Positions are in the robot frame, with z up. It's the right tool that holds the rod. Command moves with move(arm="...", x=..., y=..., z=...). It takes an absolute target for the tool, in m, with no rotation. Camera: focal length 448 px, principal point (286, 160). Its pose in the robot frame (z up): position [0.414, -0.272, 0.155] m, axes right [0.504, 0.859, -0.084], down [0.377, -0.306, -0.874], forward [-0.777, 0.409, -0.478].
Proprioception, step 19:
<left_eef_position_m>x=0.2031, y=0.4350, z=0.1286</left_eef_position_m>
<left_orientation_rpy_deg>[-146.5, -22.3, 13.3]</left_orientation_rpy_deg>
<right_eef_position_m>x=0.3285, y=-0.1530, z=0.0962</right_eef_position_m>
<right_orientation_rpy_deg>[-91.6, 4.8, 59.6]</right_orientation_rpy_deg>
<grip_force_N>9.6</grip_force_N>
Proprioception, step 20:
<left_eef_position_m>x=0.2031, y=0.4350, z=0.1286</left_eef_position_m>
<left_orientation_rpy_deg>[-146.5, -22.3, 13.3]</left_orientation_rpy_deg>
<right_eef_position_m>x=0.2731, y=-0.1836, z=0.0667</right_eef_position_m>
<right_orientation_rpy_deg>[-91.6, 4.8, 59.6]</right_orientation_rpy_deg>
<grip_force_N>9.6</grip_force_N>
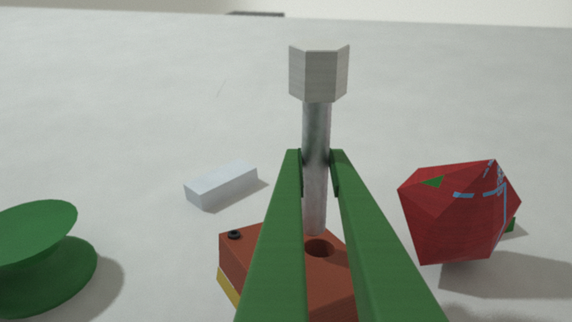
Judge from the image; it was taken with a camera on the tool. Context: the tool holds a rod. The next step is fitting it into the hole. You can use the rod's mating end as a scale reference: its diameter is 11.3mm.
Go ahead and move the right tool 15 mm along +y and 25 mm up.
move(arm="right", x=0.2731, y=-0.1686, z=0.0917)
